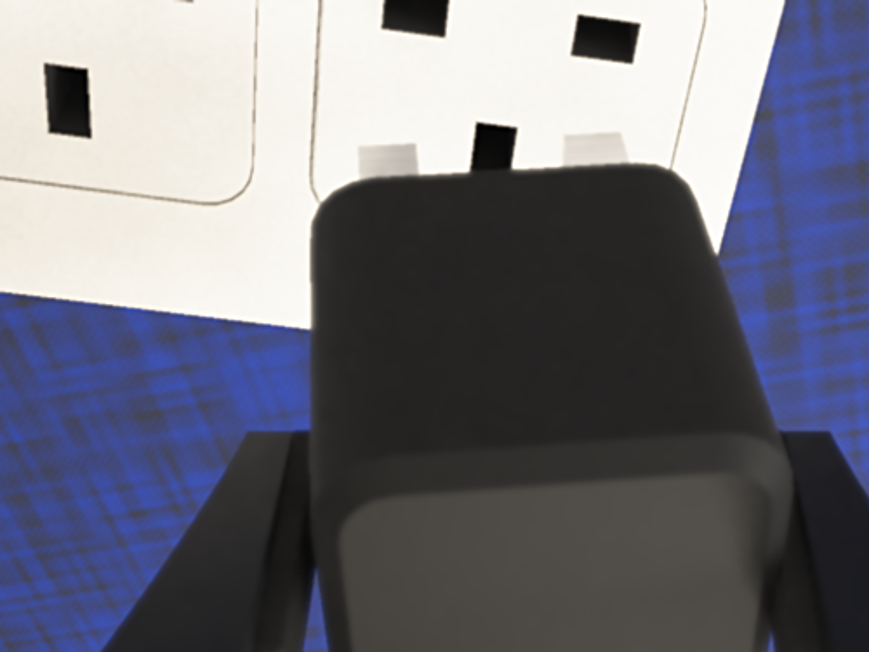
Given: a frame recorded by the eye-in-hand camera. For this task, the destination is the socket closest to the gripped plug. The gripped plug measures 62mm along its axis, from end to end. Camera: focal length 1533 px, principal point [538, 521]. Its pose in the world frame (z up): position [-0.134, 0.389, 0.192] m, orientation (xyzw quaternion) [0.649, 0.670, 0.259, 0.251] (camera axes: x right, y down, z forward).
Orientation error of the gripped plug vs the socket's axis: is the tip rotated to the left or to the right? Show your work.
Tip at [491, 228]
50 mm back along its center line: [541, 535]
If it were straight, that would be at [478, 529]
The difference has a component of 63.0 px to the right
At about 11.31 px/mm, that's 63.0 / 11.31 = 5.6 mm
Its tail end leans asin(5.6 / 50) = 6° that way, so its tip points to the left
=> Left
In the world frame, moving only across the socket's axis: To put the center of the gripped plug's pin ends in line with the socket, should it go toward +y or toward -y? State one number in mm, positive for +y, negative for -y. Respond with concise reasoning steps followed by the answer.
Move to the right ≈ 0.4 mm, along [0.02, 1.00, 0.00]
Move further from the camera ≈ -5.8 mm, along [1.00, -0.02, 0.00]
y: 0.4 × 1.0 + -5.8 × -0.02 = 0.5 mm
=> 0.5
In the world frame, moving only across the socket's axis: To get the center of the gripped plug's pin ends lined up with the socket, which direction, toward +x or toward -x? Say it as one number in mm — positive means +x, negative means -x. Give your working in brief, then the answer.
Move to the right ≈ 0.4 mm, along [0.02, 1.00, 0.00]
Move further from the camera ≈ -5.8 mm, along [1.00, -0.02, 0.00]
x: 0.4 × 0.02 + -5.8 × 1.0 = -5.8 mm
=> -5.8
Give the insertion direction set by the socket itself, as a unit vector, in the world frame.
[0.00, 0.00, -1.00]
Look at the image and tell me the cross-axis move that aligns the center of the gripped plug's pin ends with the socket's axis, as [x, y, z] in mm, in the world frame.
[-5.8, 0.5, 0.0]
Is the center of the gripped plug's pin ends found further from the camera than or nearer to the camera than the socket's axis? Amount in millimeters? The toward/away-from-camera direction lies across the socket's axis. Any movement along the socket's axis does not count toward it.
5.8 mm further
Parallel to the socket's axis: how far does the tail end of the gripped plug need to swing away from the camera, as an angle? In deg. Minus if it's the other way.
-1
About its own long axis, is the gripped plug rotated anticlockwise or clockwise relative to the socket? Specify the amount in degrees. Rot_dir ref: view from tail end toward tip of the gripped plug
8 degrees anticlockwise
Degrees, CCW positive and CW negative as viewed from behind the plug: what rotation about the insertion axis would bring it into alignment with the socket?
-8°
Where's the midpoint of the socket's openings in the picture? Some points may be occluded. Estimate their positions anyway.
[500, 101]
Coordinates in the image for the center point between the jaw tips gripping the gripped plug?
[538, 461]
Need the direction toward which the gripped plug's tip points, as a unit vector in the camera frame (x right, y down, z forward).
[-0.11, -0.68, 0.72]
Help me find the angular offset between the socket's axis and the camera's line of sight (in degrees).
27
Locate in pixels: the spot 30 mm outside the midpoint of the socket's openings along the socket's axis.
[494, 237]
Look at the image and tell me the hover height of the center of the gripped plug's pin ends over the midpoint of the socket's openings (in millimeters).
18.8
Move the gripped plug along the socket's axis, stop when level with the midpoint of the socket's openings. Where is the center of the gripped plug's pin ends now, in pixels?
[495, 145]
